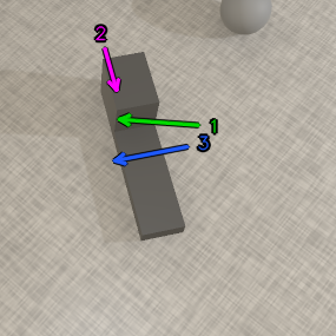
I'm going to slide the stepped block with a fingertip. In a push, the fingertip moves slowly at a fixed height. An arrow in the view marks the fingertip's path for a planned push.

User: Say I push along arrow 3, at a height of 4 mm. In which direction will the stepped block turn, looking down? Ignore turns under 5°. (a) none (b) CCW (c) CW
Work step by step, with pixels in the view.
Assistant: The push goes from (187, 146) to (115, 160).
In the view, it goes mostly left.
The center of mass is at (135, 125). Projected to the push's height, it's at (133, 132).
The push's line passes below the center of mass.
Pushing left, below the center of mass, turns it clockwise.
Answer: c
